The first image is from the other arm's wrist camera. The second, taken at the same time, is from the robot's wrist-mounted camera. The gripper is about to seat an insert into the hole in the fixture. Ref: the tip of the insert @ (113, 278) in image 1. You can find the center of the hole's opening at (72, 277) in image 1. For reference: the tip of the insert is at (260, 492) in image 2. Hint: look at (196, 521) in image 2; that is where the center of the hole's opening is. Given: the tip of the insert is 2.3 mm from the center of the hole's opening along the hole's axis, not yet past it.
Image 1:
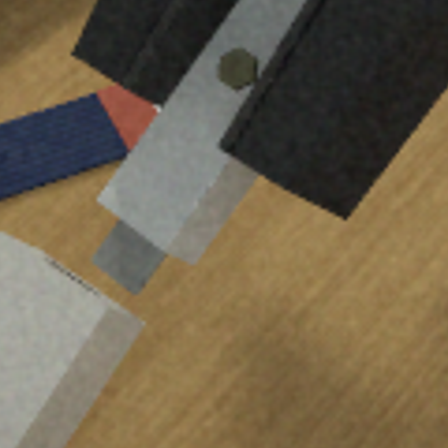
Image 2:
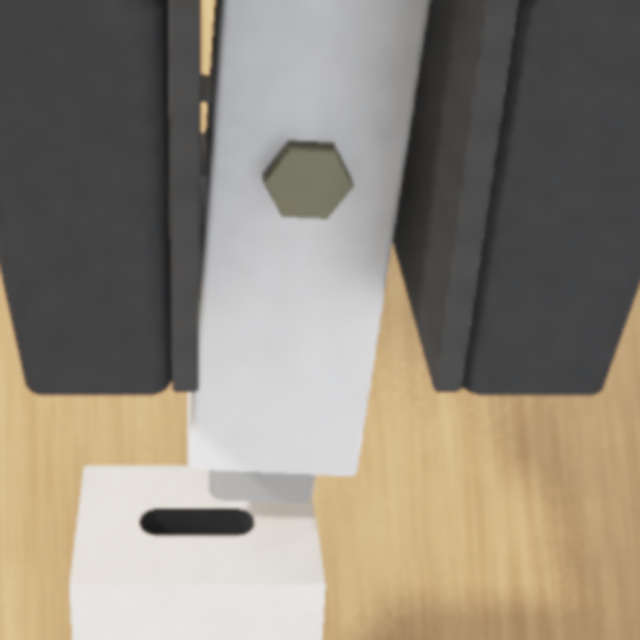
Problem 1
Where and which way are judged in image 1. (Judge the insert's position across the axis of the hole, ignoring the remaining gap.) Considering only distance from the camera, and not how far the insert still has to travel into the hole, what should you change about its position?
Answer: Move it farther from the camera
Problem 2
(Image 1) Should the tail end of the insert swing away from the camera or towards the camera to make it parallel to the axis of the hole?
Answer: away
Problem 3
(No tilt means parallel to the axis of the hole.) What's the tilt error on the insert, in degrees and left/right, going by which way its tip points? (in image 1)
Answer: 2° left
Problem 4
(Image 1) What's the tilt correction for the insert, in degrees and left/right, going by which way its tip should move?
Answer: 2° right
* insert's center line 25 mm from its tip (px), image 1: (260, 73)
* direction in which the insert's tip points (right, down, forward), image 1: [-0.58, 0.81, 0.03]
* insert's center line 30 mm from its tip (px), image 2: (311, 25)
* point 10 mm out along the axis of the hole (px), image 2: (197, 387)
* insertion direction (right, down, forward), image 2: [0.00, 0.92, 0.40]
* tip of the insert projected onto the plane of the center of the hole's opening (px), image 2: (259, 521)
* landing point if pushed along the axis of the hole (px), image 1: (101, 297)
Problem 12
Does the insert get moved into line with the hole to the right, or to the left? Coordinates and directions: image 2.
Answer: left
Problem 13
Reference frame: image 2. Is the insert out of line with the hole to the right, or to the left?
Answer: right
